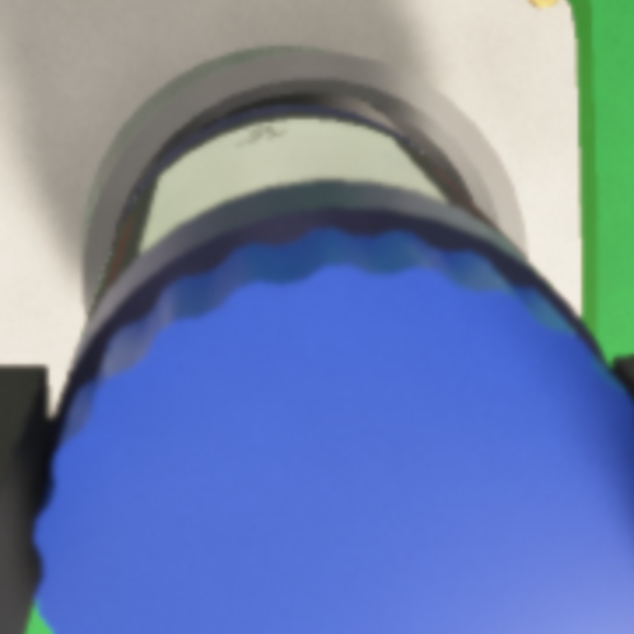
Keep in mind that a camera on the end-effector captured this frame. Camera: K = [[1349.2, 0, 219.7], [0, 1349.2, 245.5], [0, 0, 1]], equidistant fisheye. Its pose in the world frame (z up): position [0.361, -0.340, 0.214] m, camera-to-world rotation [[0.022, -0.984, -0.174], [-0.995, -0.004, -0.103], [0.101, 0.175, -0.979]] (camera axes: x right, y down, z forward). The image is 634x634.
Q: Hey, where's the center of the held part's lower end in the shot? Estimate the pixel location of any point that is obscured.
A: (295, 287)
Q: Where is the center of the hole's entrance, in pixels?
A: (311, 281)
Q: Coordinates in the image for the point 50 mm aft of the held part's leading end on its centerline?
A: (323, 415)
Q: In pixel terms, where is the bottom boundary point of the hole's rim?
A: (308, 458)
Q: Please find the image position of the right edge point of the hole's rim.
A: (490, 277)
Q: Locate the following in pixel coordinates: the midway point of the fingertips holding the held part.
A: (334, 444)
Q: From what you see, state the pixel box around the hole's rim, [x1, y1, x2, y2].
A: [124, 94, 489, 458]
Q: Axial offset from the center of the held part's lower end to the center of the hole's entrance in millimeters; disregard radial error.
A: 2.6 mm
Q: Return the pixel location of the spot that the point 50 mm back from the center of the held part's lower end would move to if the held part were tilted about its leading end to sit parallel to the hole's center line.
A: (375, 394)
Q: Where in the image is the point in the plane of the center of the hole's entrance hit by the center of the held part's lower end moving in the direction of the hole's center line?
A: (292, 283)
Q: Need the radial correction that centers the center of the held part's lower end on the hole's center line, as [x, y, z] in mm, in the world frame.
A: [0.3, -2.6, 0.0]
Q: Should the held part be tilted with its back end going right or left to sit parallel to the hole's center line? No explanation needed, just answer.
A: right
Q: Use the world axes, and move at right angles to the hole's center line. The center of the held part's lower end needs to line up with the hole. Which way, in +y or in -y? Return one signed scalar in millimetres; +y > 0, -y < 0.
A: -2.6
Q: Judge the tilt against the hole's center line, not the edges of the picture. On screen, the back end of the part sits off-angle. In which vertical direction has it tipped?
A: Down
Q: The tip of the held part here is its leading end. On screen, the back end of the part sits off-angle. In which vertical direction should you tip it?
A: Up
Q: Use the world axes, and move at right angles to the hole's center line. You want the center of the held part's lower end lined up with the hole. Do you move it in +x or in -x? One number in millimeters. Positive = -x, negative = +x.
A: -0.3
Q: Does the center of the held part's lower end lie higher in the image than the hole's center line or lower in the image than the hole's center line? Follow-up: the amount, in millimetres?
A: lower, 0.3 mm
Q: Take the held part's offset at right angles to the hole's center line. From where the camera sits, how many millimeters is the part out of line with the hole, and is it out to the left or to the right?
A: 2.6 mm, to the left
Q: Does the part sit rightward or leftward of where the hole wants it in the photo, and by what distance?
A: Leftward, 2.6 mm
